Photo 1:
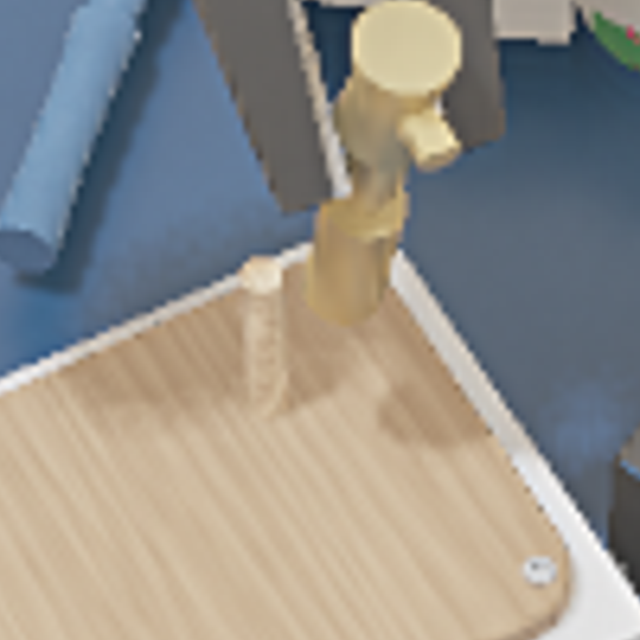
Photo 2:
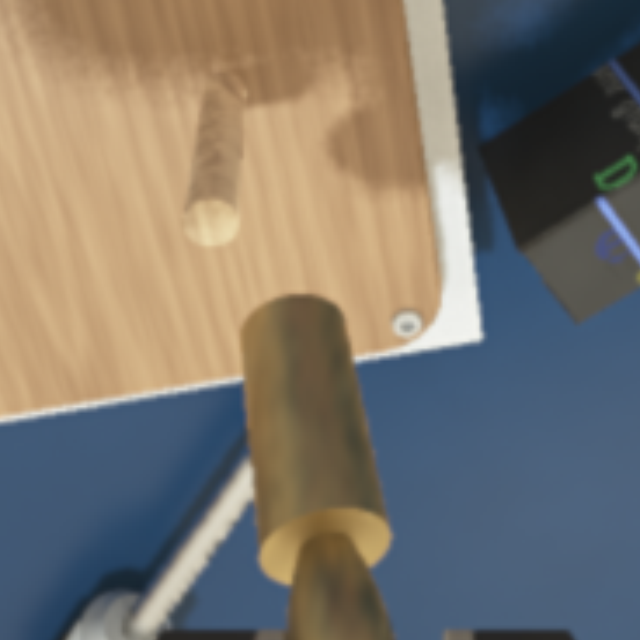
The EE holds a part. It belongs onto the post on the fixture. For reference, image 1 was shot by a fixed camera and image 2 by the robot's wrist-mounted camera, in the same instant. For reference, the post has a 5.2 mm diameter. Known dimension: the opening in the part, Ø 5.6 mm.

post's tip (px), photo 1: (260, 275)
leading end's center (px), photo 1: (342, 289)
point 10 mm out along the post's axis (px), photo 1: (258, 226)
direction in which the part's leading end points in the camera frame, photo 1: [-0.13, 0.55, 0.83]
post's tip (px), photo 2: (210, 223)
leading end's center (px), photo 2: (292, 329)
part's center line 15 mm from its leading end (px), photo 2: (314, 474)
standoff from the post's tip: 4.9 mm
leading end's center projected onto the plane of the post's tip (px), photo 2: (291, 295)
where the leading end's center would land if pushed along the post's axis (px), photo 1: (343, 313)
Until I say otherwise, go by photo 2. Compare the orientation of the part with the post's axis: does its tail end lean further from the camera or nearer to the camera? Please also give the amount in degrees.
8 degrees further
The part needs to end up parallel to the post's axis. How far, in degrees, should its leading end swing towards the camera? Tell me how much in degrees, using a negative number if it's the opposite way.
-8
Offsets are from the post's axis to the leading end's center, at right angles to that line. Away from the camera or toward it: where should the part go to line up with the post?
Toward it
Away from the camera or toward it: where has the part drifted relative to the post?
Away from it
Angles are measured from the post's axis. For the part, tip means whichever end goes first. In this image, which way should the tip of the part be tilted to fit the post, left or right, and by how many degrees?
Right, 6 degrees
